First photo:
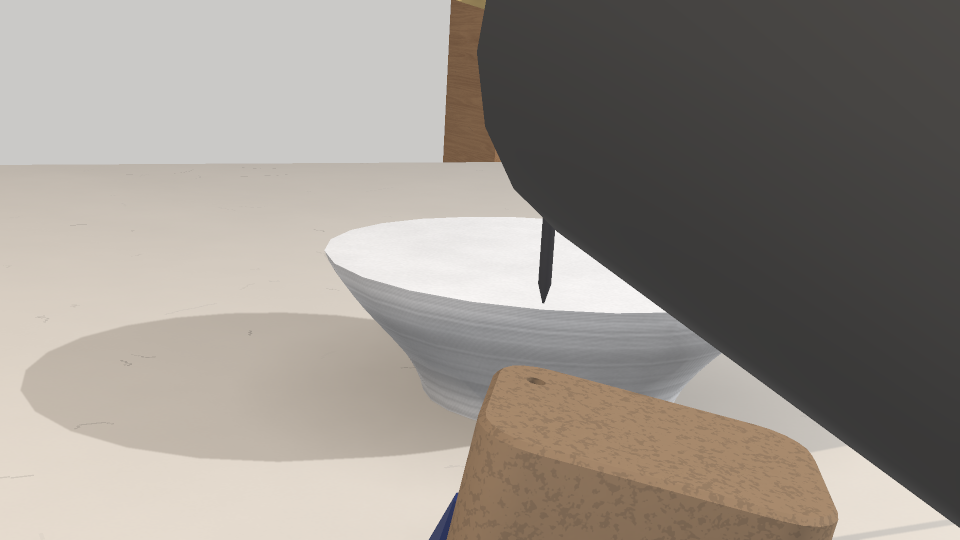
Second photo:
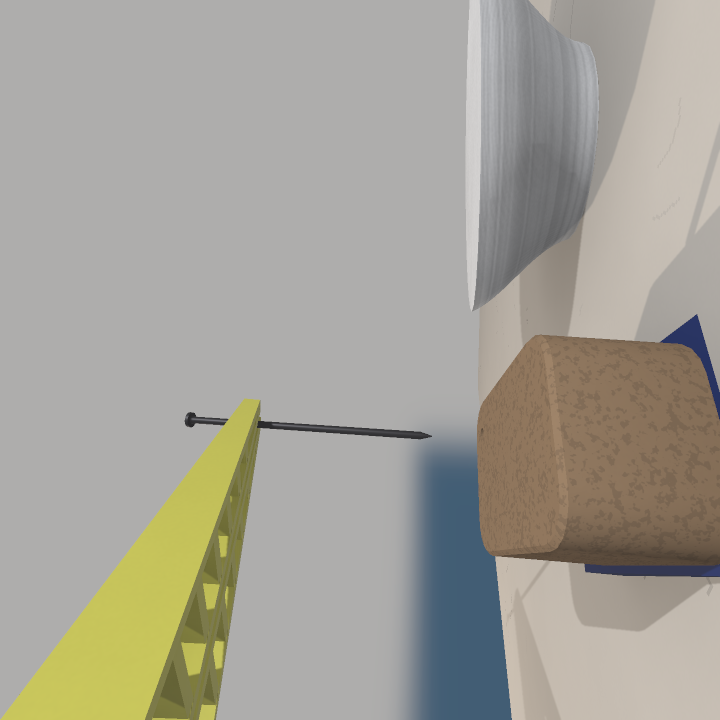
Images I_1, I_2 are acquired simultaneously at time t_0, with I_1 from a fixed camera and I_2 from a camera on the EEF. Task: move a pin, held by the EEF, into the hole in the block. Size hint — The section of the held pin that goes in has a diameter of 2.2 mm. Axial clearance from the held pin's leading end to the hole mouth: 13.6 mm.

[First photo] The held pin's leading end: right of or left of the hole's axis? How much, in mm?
left, 2.1 mm
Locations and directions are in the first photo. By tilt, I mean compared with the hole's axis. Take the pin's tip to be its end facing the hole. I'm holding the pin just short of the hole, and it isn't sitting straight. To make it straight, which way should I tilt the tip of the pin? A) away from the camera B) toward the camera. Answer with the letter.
A
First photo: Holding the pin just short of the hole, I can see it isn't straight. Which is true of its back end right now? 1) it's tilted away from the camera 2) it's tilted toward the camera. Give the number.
1
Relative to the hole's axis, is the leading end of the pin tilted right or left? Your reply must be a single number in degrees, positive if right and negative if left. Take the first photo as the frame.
10.4
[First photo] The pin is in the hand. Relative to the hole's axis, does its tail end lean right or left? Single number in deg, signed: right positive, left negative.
-10.4
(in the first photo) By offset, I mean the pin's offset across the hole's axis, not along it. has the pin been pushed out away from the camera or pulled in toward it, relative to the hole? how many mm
pulled in toward the camera, 1.1 mm
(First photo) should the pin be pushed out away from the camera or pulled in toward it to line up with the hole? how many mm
pushed out away from the camera, 1.1 mm
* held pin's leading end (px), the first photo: (543, 303)
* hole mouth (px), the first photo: (535, 381)
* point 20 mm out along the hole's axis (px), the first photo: (565, 269)
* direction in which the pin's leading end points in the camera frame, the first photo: [-0.06, 0.98, 0.16]
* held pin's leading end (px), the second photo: (432, 436)
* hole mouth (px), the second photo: (482, 434)
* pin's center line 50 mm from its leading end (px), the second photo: (268, 425)
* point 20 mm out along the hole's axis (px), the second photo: (410, 428)
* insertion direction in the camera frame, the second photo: [1.00, 0.07, -0.04]
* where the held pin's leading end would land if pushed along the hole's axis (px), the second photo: (480, 439)
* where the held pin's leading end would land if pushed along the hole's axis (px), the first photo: (523, 379)
